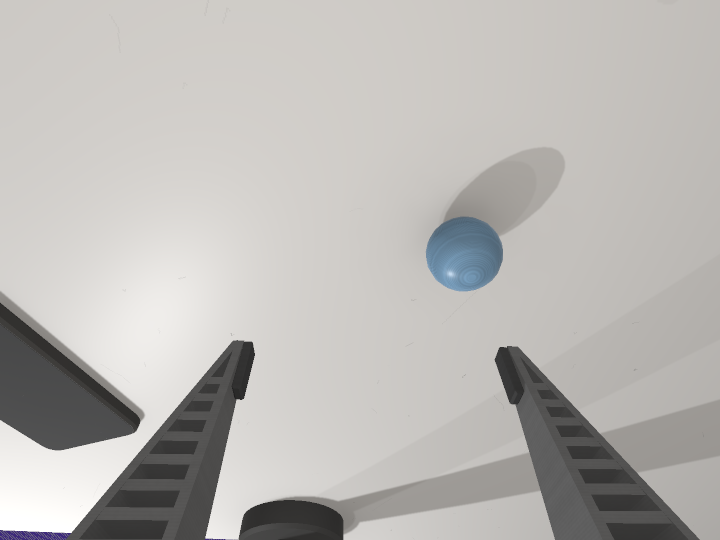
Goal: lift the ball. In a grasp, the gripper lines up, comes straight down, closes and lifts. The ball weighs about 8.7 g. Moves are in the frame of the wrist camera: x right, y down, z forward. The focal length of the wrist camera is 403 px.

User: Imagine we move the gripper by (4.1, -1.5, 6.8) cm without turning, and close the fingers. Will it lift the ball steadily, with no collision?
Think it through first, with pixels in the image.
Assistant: Open fingertips: (392, 281) and (538, 285)
Their height above the table: 1.6 cm
Way in: clear.
The fingers overlap it by 0.8 cm from their tips.
They only catch its edge, so the first finger pushes it aside.
Answer: No

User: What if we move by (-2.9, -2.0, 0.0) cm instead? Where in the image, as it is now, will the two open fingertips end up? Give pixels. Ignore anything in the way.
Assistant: (142, 268) and (387, 275)

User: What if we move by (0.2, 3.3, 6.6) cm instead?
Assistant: (301, 395) and (449, 397)

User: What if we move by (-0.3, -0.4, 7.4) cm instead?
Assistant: (292, 306) and (433, 309)

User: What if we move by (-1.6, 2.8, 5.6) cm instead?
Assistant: (250, 391) and (408, 394)

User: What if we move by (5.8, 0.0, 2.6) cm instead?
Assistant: (457, 332) and (648, 336)

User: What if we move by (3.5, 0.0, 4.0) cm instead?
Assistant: (382, 325) and (556, 329)

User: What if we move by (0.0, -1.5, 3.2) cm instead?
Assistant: (279, 286) and (464, 291)
